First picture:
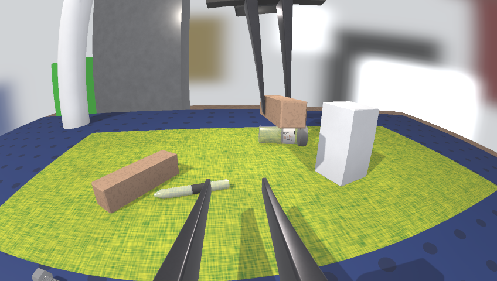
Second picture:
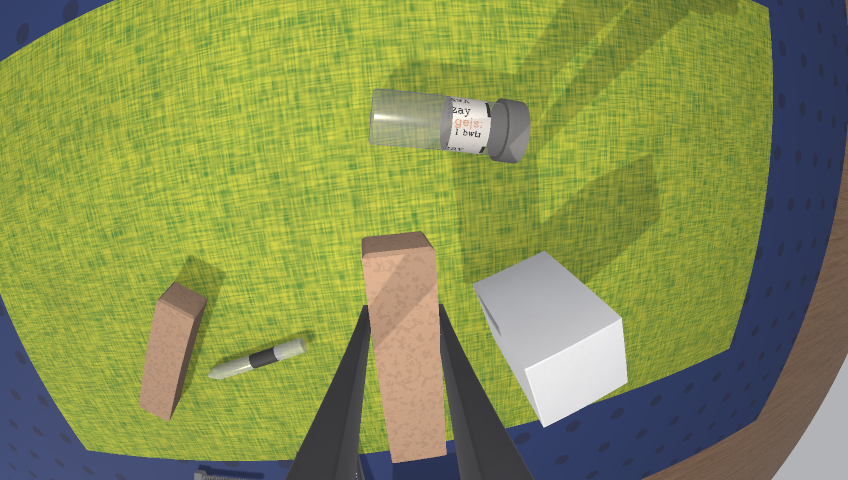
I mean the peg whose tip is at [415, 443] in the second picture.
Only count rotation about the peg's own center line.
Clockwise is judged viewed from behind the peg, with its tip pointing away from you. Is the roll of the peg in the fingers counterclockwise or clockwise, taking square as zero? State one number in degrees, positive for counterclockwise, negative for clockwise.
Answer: 6
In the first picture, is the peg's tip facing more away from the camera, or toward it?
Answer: toward
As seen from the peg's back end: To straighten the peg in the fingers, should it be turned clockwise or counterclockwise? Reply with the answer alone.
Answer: clockwise
